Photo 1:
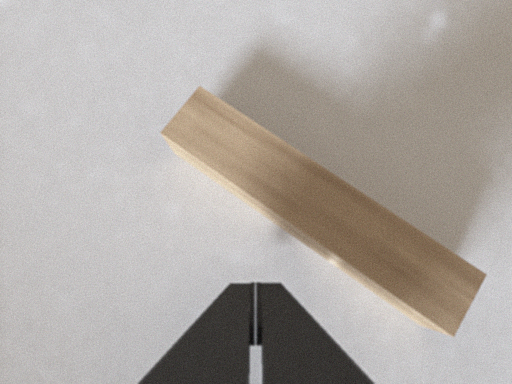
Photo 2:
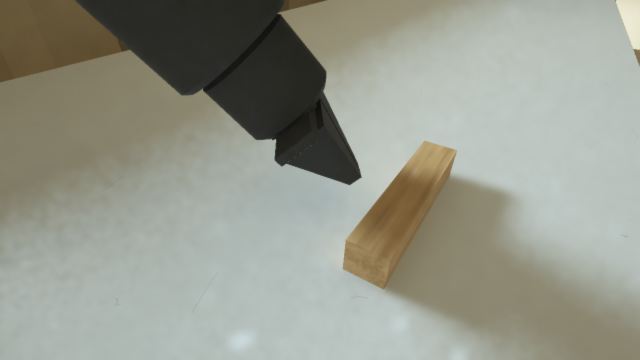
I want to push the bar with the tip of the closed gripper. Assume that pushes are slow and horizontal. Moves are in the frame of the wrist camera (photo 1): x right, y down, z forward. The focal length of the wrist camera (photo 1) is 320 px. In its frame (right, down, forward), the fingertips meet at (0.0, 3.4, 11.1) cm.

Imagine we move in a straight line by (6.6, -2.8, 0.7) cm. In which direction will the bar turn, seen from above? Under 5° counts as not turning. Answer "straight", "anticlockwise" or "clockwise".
anticlockwise

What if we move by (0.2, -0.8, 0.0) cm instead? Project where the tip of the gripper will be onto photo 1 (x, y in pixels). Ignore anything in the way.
(260, 267)
